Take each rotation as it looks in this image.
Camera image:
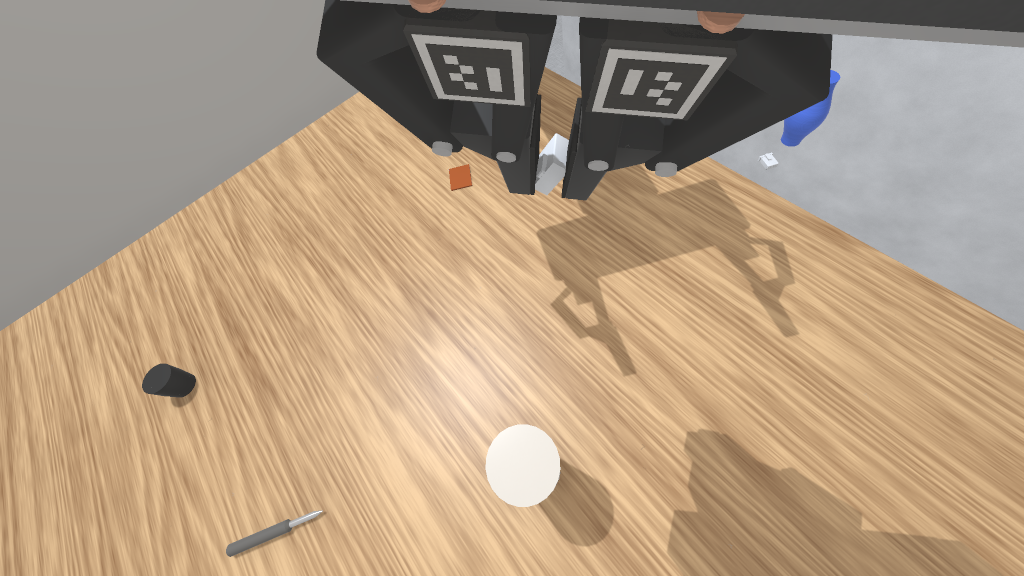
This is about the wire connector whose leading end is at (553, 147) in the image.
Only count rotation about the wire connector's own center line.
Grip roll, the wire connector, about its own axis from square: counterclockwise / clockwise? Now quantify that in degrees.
Clockwise, 28°

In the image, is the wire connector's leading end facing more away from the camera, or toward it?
Away

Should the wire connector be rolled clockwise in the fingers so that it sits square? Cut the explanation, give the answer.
No
